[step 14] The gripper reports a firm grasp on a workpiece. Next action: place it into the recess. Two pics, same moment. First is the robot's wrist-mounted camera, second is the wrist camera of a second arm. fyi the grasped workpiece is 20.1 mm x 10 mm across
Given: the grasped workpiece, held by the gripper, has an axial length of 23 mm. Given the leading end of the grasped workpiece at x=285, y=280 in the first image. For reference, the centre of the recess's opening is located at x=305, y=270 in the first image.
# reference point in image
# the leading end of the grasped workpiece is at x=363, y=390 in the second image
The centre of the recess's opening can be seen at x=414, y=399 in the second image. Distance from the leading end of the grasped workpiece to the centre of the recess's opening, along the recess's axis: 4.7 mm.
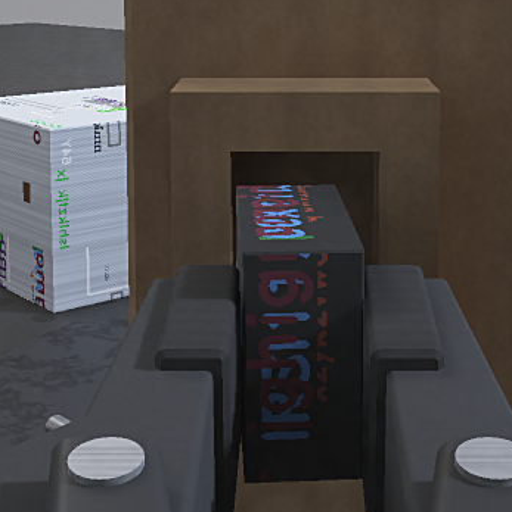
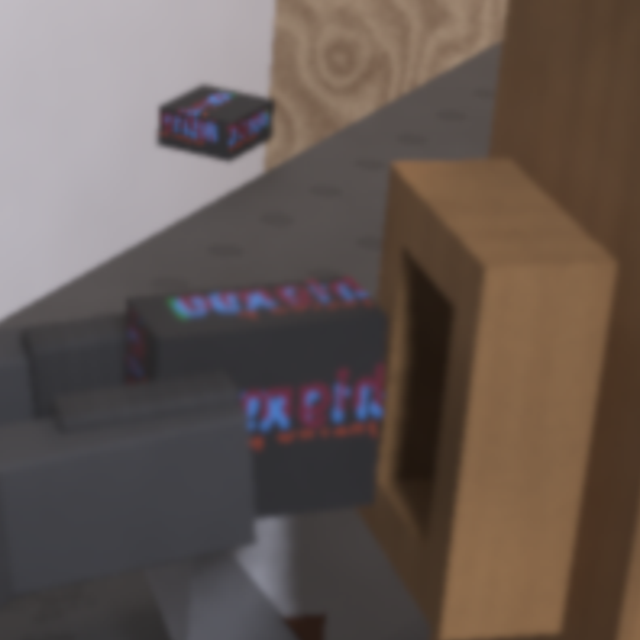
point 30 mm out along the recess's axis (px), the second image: x=112, y=414
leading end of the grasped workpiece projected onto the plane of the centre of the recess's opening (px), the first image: x=286, y=268
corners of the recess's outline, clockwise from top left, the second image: x=403, y=245, x=455, y=306, x=425, y=553, x=378, y=481
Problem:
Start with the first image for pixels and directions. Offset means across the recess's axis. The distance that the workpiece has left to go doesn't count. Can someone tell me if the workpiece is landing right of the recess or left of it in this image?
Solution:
It's landing left of it.
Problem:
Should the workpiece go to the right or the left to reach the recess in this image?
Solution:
The right
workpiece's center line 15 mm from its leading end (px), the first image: x=296, y=334
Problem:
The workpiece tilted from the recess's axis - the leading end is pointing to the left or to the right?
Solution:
left
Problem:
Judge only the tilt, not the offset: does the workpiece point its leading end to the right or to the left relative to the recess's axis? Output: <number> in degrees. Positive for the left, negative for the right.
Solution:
5
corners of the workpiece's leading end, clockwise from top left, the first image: x=236, y=185, x=334, y=184, x=333, y=372, x=237, y=375
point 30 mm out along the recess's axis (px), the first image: x=306, y=375
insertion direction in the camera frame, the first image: [0.00, -0.11, 0.99]
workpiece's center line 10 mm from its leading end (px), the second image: x=266, y=401
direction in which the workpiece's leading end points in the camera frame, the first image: [-0.08, -0.14, 0.99]
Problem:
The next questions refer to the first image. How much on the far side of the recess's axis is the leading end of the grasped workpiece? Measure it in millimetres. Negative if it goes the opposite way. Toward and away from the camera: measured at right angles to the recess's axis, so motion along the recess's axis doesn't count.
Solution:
0
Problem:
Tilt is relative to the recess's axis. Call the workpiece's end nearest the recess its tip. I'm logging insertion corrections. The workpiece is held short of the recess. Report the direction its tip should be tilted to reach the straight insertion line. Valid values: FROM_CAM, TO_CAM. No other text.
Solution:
FROM_CAM
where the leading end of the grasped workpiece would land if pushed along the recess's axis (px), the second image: x=408, y=388
